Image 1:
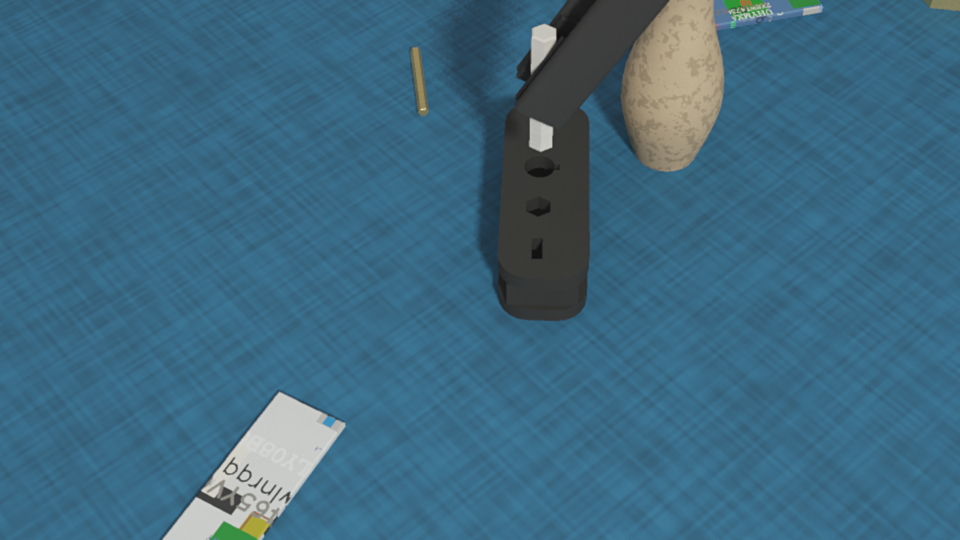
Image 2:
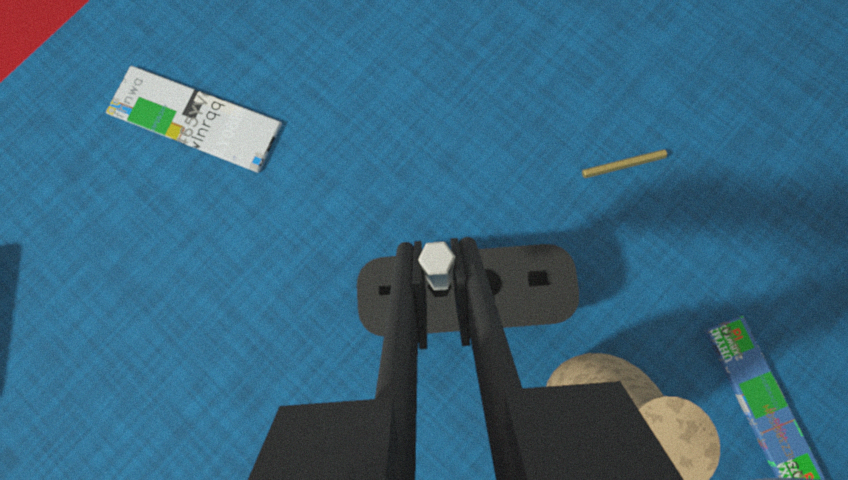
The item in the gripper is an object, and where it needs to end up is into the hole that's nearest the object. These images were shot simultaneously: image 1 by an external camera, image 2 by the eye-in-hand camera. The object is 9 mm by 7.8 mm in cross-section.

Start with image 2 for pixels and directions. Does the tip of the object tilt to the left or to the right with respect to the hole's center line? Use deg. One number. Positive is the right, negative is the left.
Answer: 1

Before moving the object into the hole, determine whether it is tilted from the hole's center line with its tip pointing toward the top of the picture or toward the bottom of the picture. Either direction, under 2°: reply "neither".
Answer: neither

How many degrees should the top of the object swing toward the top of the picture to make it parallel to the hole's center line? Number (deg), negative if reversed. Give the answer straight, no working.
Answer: 0
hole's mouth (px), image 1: (538, 206)
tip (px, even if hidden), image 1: (540, 143)
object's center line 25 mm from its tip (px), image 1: (542, 90)
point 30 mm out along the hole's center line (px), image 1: (540, 148)
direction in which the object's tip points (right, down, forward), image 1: [0.01, 0.63, 0.77]
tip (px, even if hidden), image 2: (439, 278)
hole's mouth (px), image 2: (439, 286)
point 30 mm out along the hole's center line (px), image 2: (439, 278)
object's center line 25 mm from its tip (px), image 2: (438, 270)
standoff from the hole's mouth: 32.5 mm
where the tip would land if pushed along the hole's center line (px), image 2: (440, 286)
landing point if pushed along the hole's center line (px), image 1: (539, 206)
